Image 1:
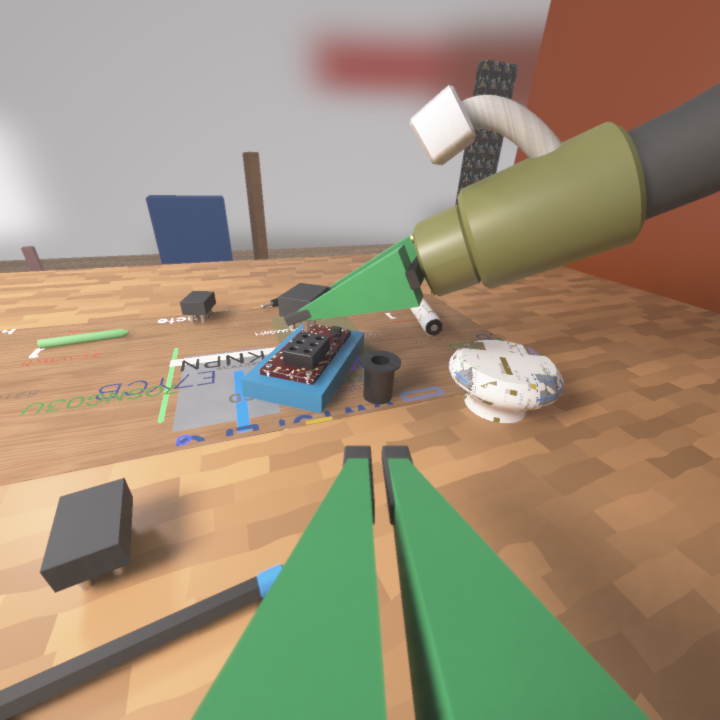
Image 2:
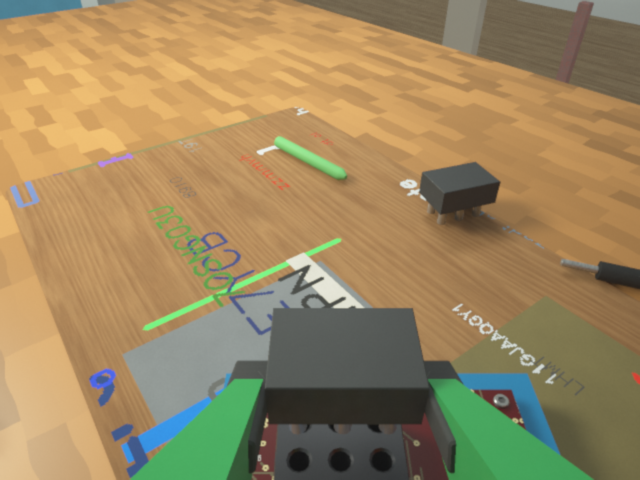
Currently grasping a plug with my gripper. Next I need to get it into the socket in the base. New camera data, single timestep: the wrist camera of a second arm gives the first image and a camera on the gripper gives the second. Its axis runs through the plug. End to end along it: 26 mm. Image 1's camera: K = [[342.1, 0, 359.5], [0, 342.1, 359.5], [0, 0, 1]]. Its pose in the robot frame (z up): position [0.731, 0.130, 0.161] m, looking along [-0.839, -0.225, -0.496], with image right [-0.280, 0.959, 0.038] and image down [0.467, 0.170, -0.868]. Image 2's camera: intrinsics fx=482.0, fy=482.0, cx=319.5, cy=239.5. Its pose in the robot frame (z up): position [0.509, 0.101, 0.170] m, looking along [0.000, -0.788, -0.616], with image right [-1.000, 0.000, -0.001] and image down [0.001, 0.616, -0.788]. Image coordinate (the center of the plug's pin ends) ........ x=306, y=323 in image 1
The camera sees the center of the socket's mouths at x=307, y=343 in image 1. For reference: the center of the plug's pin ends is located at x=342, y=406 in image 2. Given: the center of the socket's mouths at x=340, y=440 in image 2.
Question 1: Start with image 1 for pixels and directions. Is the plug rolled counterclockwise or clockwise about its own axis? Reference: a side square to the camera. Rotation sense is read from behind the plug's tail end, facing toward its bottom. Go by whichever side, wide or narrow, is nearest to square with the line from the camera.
Clockwise
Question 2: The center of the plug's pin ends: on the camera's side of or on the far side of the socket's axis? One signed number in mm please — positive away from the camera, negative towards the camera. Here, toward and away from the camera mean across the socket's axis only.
+0.2
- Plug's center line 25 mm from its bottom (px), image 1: x=304, y=292
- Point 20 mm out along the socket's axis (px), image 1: x=306, y=320
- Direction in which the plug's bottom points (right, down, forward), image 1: [-0.04, 0.87, 0.49]
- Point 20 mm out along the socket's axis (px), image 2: x=341, y=401
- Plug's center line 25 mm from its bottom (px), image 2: x=344, y=347
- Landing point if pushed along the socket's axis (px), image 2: x=340, y=439
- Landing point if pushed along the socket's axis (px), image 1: x=306, y=343
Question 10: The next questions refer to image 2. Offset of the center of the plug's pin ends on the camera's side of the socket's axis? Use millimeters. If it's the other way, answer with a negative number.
-0.2
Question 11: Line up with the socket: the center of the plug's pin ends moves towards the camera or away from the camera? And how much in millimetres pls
Towards, 0.2 mm
